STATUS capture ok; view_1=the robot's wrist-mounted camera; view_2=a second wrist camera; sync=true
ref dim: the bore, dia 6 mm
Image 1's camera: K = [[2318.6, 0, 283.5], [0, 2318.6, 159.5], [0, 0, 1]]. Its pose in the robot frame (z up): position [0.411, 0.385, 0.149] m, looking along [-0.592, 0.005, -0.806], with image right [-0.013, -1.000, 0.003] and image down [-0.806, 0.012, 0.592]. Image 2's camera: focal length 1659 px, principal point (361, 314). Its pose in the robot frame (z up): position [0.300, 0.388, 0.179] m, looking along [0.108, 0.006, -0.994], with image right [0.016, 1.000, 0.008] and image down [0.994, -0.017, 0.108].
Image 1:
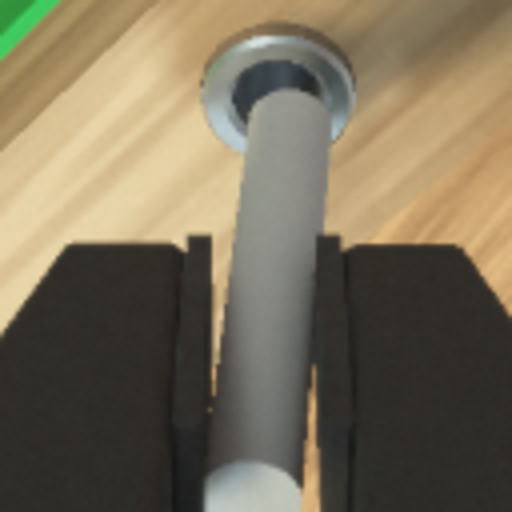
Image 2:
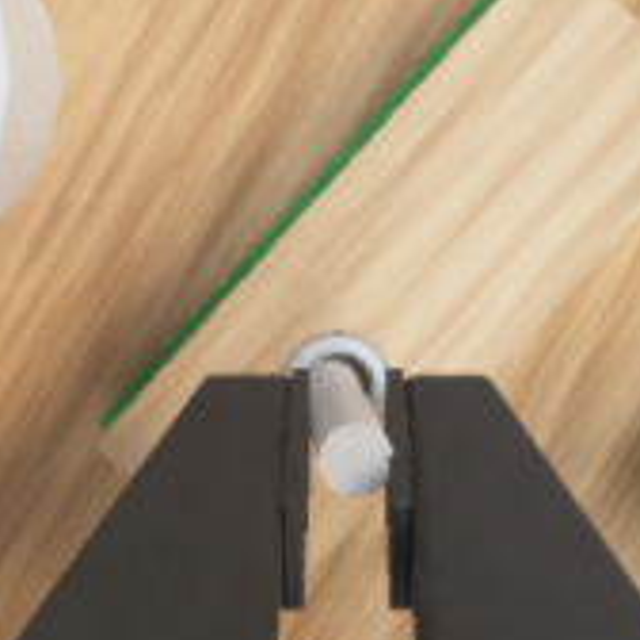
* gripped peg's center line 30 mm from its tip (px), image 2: (351, 449)
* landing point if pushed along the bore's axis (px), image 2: (329, 386)
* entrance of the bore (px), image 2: (338, 387)
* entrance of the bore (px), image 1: (278, 103)
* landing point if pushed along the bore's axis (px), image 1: (290, 104)
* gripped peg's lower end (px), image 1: (290, 124)
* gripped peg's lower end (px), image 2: (329, 390)
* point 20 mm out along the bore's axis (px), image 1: (278, 297)
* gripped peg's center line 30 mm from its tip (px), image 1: (256, 442)
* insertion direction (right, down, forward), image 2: [-0.01, -0.11, 0.99]
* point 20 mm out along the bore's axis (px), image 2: (336, 423)
